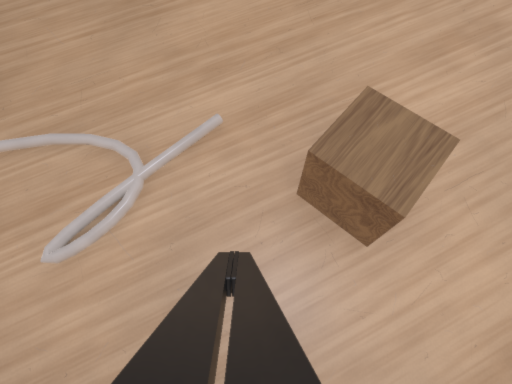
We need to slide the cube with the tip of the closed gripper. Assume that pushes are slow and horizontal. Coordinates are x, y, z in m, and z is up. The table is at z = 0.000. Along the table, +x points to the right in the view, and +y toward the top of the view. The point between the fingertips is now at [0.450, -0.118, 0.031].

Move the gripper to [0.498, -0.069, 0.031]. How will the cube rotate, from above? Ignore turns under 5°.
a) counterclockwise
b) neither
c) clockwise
c

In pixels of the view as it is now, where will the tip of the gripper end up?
[341, 153]
